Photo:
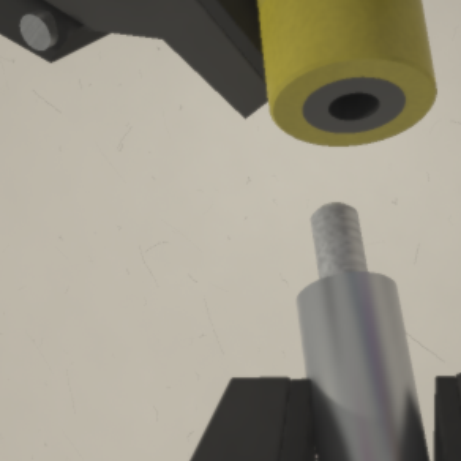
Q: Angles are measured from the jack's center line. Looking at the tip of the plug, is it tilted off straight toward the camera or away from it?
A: Away
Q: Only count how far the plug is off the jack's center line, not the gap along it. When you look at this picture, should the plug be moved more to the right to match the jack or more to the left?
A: right
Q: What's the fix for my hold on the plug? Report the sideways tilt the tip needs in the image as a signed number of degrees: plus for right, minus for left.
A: 2°
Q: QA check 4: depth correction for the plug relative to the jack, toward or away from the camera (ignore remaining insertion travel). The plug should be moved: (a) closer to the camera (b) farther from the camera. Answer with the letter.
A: a
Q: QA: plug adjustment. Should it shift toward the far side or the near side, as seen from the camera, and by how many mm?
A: Near side, 6.2 mm
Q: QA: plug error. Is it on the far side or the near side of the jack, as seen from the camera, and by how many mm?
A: Far side, 6.2 mm
